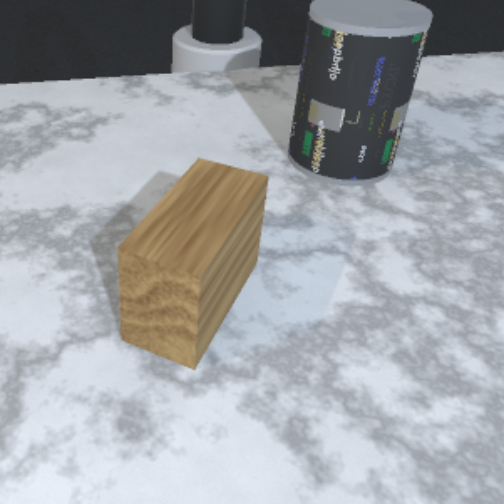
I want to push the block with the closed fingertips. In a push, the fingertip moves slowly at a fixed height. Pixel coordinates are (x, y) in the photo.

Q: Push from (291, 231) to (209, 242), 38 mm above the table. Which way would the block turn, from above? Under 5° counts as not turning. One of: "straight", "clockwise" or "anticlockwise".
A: anticlockwise
